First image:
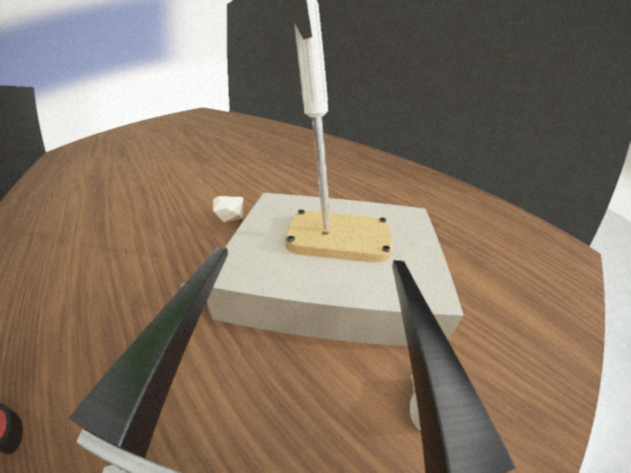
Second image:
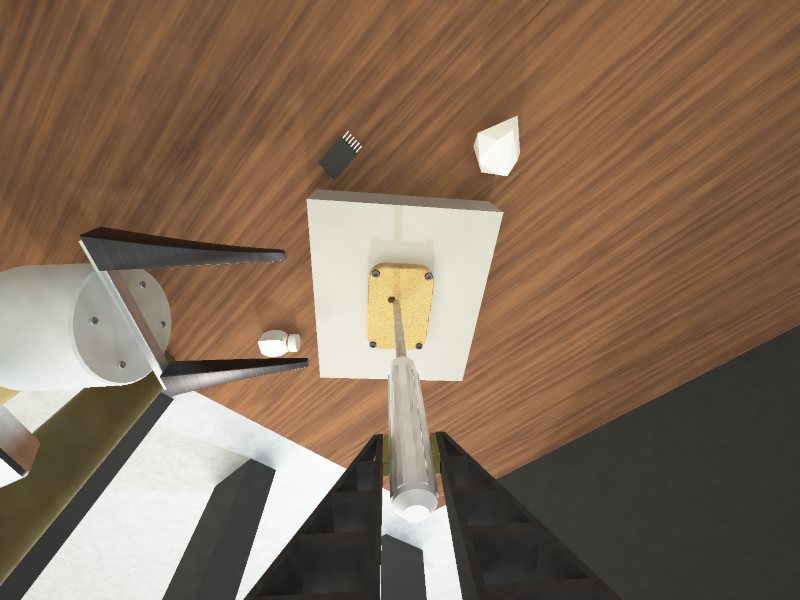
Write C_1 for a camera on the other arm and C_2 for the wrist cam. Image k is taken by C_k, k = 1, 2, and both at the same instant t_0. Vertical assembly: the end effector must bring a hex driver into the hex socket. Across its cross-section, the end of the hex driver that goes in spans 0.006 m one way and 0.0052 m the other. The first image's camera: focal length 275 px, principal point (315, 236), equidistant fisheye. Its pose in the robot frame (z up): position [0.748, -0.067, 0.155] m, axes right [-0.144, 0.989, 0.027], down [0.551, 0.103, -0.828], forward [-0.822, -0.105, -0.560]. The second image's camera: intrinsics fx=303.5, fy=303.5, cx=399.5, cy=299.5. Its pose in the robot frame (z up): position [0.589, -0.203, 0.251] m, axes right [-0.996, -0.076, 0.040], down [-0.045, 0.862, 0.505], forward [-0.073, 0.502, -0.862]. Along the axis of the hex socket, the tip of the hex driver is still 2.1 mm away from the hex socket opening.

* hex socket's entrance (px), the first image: (324, 232)
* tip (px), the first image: (326, 227)
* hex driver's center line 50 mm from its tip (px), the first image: (321, 163)
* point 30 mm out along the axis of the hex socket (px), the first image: (326, 196)
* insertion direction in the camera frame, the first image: [-0.03, 0.83, 0.56]
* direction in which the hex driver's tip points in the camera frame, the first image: [0.09, 0.83, 0.54]
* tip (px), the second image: (396, 302)
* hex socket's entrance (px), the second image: (391, 299)
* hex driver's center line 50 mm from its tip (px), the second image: (399, 334)
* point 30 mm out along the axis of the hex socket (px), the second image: (392, 321)
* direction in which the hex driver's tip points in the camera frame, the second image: [-0.05, -0.40, 0.92]
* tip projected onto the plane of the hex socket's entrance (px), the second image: (396, 301)
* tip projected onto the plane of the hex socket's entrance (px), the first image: (326, 230)

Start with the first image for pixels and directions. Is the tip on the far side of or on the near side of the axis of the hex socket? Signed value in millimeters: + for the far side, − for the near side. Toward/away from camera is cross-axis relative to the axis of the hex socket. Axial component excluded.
3.7

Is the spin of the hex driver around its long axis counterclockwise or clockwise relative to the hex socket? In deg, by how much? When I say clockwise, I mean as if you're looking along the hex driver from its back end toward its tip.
Unclear from this view: somewhere between 23.0° clockwise and 9.0° counterclockwise. A closer look or another angle would help.

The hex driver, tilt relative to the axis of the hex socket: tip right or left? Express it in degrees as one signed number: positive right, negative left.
7.0

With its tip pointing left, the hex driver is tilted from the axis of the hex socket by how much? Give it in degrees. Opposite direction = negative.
-7.0
